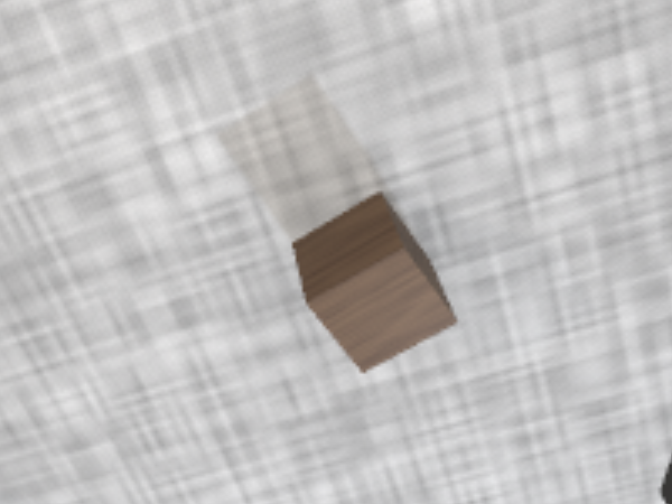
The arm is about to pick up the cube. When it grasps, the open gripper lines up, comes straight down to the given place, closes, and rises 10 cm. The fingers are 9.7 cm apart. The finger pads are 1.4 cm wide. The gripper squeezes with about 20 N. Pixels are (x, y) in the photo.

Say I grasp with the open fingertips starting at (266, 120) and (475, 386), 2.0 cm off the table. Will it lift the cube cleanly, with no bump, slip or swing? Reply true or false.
true
